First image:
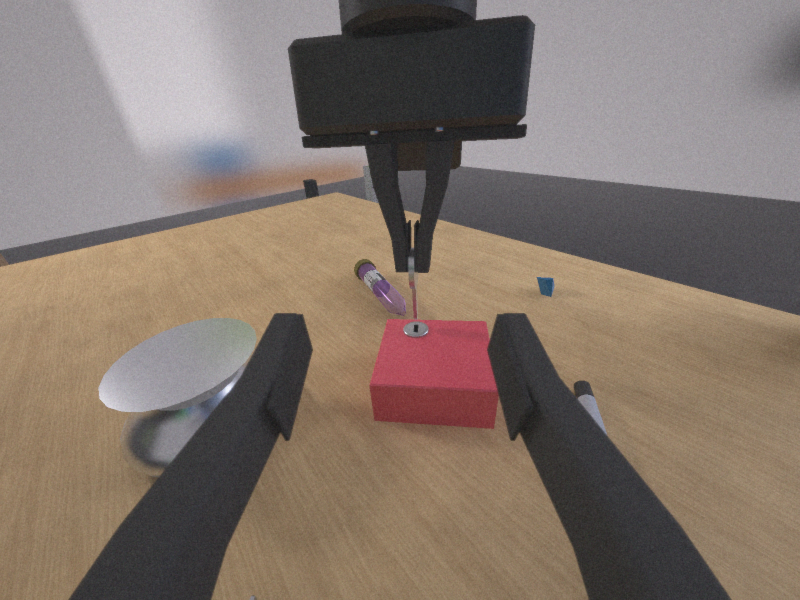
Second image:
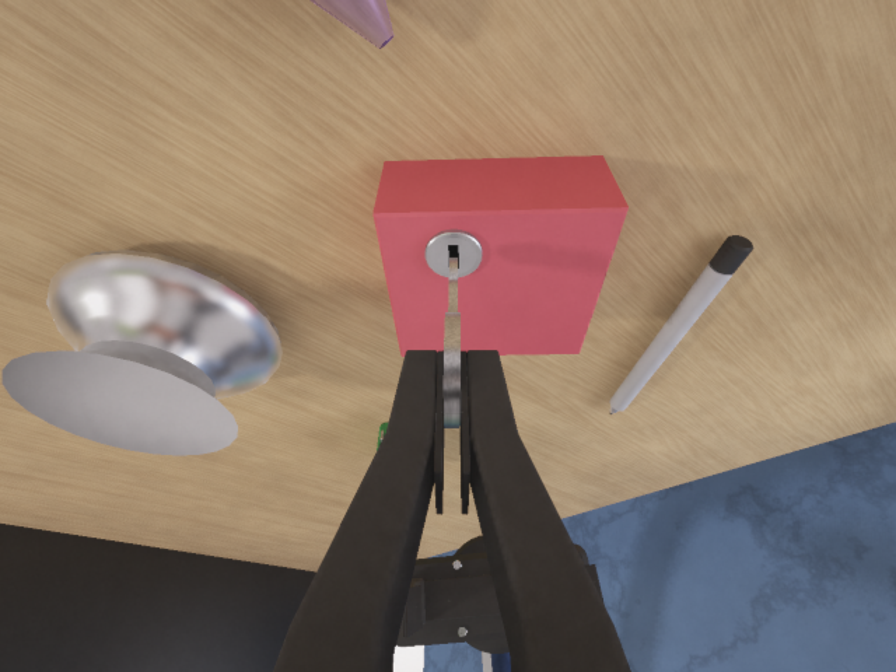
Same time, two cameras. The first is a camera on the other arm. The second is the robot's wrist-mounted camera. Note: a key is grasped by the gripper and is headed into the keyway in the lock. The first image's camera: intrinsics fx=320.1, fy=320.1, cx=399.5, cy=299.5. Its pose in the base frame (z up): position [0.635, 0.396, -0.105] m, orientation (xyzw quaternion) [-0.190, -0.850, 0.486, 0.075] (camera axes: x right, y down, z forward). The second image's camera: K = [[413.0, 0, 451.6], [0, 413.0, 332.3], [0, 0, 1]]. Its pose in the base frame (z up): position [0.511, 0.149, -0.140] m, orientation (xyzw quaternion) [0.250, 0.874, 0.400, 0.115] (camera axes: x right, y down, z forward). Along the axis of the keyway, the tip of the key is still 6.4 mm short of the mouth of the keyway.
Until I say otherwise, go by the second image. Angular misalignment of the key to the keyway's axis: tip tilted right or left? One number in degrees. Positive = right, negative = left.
1
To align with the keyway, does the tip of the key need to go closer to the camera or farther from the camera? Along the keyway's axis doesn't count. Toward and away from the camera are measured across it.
farther
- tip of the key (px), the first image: [416, 318]
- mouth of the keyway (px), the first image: [416, 328]
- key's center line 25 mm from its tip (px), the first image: [414, 288]
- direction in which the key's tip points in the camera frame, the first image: [0.07, 0.85, 0.52]
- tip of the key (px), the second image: [453, 260]
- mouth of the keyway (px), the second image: [453, 257]
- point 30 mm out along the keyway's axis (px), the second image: [454, 326]
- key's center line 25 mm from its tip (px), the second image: [453, 321]
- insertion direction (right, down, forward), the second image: [0.00, -0.76, 0.65]
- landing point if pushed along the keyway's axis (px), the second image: [453, 247]
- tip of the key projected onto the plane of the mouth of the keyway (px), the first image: [416, 325]
